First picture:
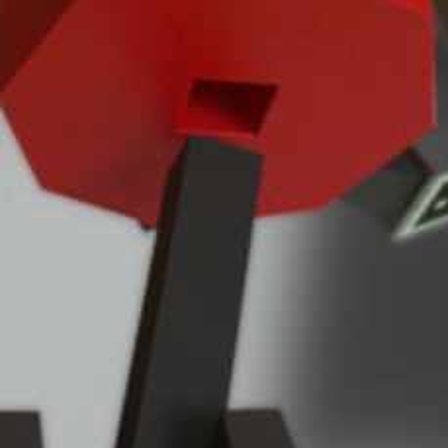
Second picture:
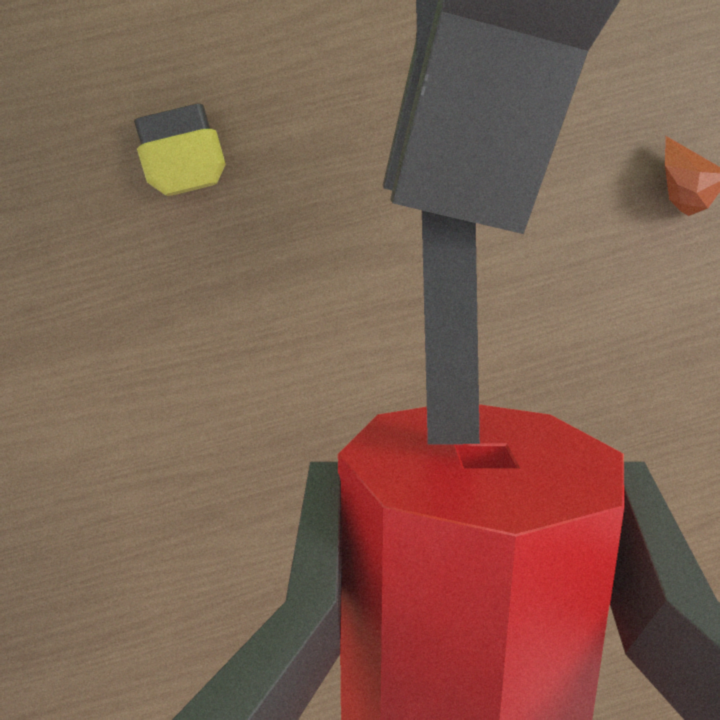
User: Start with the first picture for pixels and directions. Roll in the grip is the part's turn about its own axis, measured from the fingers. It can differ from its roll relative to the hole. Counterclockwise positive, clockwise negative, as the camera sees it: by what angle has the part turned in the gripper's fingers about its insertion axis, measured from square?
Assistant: -8°

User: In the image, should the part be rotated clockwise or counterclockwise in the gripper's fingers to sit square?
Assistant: counterclockwise

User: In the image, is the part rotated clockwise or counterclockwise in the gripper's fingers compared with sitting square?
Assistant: clockwise

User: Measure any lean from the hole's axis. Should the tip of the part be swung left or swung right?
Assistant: It should be swung left.

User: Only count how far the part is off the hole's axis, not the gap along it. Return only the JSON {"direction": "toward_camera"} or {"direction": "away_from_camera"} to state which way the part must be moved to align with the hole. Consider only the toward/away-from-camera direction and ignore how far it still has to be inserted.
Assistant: {"direction": "toward_camera"}

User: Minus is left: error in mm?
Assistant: -1.7 mm

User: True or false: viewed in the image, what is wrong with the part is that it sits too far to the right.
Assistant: False

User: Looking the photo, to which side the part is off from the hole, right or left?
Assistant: Left

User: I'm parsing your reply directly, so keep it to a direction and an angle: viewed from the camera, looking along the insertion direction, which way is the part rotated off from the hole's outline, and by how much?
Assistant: clockwise 7°
